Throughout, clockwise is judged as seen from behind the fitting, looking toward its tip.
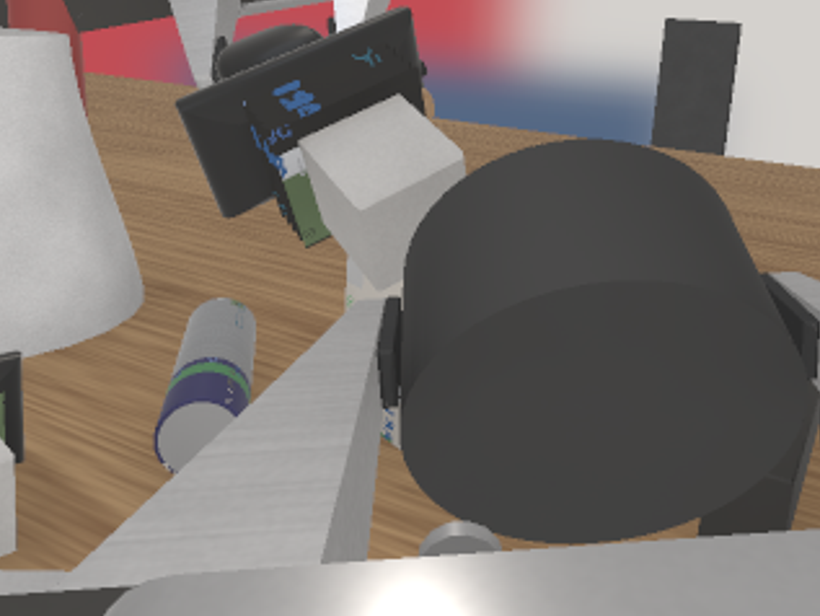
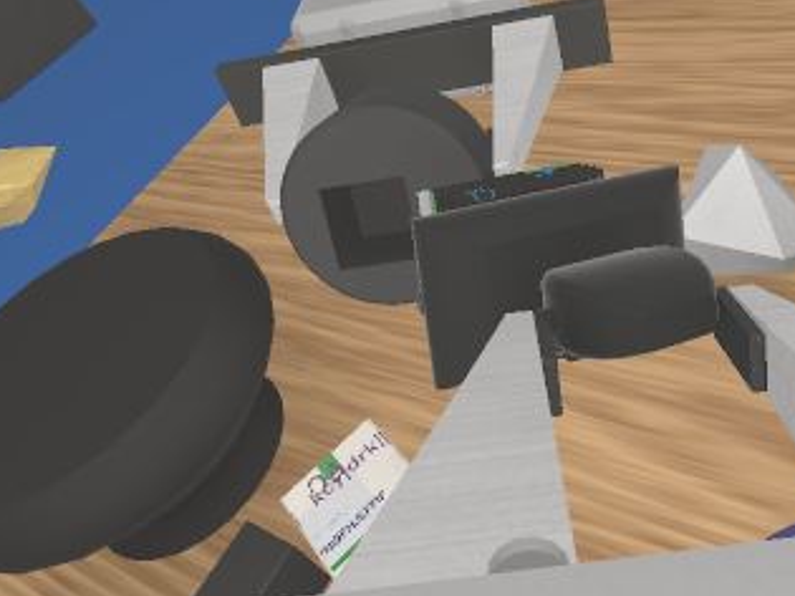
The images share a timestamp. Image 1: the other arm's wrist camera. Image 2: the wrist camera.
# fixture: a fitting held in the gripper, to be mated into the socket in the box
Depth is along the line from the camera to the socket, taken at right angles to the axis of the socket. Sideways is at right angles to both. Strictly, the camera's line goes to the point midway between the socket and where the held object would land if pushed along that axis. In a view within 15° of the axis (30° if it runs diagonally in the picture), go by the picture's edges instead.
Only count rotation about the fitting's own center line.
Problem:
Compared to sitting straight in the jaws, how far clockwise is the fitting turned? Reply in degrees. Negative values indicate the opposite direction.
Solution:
0
